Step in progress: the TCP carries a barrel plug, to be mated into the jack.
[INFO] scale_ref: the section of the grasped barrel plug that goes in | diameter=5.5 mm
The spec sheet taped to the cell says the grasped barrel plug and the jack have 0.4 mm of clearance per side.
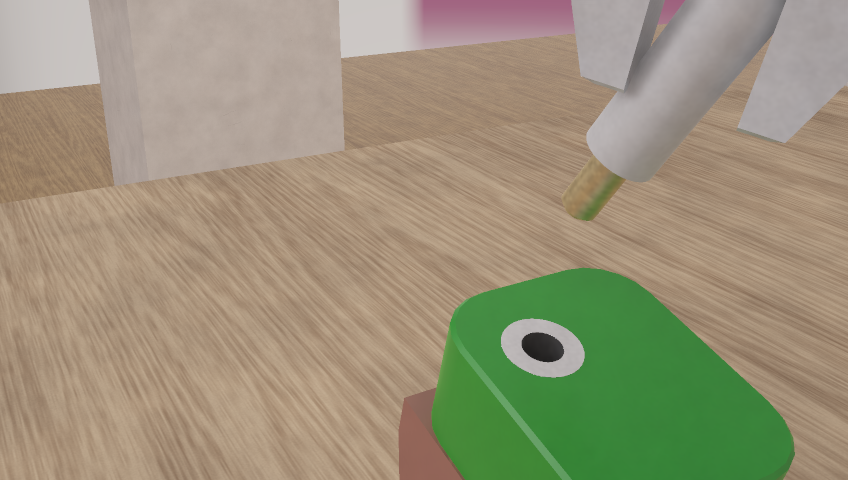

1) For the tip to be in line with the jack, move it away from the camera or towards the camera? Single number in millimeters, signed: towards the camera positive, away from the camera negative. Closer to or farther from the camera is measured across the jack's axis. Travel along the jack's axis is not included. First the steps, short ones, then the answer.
Tip at [575, 209], jack at [542, 347]
Gap along the axis ≈ 18.7 mm
Pushed straight in, it lands at [546, 312]
Its miss has a component of 34.6 px away from the camera
Scale that way ≈ 4.33 px/mm
Offset = 34.6 / 4.33 = 8.0 mm
Answer: +8.0
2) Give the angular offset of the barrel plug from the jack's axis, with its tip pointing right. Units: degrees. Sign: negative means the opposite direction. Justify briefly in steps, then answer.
Tip at [575, 209]
30 mm back along its center line: [710, 39]
If it were straight, that would be at [634, 3]
The difference has a component of 83.3 px right
At about 8.61 px/mm, that's 83.3 / 8.61 = 9.7 mm
Its rear end leans asin(9.7 / 30) = 19° that way, so its tip points left
Answer: -19
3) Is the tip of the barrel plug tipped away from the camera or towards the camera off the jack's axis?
Away
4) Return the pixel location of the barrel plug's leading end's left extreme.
[563, 202]
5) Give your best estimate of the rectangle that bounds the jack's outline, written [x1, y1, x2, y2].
[521, 332, 564, 362]
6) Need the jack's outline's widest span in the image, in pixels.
44
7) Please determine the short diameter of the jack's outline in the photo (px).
28
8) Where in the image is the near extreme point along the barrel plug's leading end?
[573, 217]
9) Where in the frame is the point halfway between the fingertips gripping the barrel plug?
[687, 98]
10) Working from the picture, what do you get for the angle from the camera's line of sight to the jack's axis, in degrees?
50
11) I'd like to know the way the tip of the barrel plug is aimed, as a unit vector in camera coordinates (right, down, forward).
[-0.42, 0.65, 0.63]
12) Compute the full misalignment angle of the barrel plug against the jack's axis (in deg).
19
